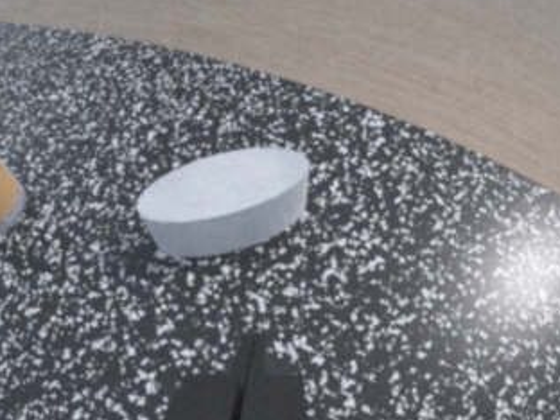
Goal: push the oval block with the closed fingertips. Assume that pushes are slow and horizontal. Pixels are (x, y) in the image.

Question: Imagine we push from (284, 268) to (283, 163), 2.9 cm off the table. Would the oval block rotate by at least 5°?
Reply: Yes.
